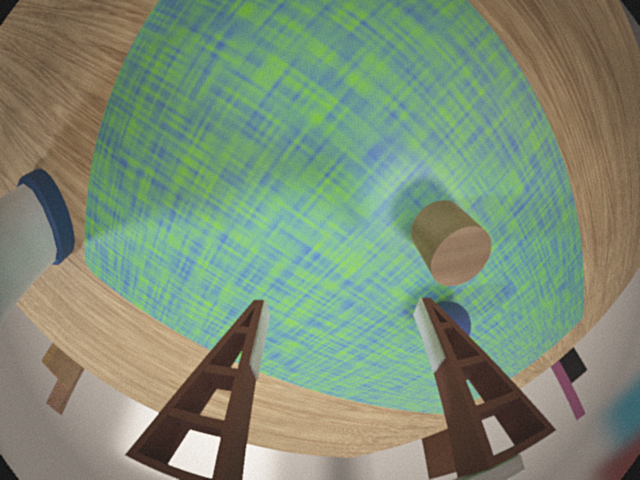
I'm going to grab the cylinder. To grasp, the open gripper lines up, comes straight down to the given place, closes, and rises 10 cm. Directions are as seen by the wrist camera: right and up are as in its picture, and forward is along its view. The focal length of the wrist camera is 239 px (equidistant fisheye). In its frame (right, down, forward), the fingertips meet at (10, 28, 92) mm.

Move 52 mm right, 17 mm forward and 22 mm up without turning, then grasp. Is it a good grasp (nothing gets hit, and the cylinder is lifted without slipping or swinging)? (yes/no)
yes
